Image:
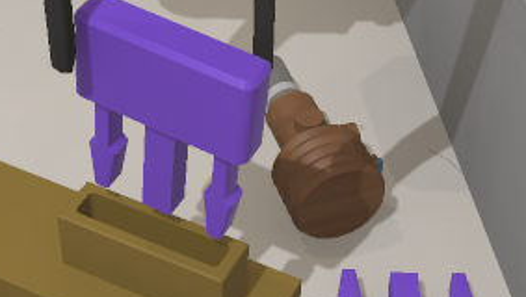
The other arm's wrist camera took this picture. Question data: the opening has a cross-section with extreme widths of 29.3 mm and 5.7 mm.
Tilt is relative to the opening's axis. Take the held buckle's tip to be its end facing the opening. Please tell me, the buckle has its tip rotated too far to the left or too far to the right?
Too far to the left.
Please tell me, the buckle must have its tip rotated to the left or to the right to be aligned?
To the right.
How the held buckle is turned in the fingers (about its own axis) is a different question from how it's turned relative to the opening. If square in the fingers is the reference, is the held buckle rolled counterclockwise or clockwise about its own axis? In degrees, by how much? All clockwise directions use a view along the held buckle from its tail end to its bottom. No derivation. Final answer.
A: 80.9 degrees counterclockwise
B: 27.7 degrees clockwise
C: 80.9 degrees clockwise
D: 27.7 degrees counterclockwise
B
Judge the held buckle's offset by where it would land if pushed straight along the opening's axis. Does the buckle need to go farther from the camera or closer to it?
Closer to the camera, by 2.4 mm.
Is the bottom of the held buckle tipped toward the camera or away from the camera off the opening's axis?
Away
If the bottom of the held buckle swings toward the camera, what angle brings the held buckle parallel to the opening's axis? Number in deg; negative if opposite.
2.4
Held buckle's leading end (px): [163, 202]
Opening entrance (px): [152, 228]
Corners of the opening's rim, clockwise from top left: [91, 191], [231, 246], [216, 268], [74, 211]
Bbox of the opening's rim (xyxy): [74, 191, 231, 268]
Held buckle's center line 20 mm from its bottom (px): [167, 122]
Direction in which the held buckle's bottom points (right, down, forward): [-0.11, 0.72, 0.69]
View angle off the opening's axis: 42.7 degrees
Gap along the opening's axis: 4.2 mm
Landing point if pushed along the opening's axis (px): [163, 218]
